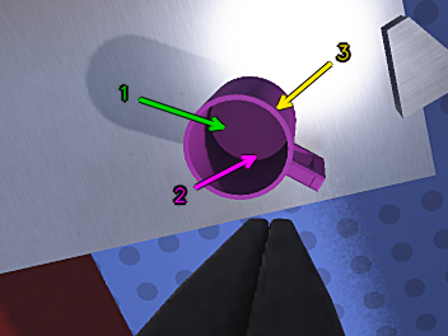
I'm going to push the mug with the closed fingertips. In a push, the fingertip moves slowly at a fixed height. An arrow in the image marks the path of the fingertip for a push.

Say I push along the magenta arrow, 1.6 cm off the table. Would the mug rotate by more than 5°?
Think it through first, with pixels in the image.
The push goes from (196, 187) to (254, 157).
In the image, it goes mostly right.
The center of mass is at (253, 134). Projected to the push's height, it's at (256, 128).
The push's line passes below the center of mass.
Pushing right, below the center of mass, turns it counterclockwise.
Answer: Yes.
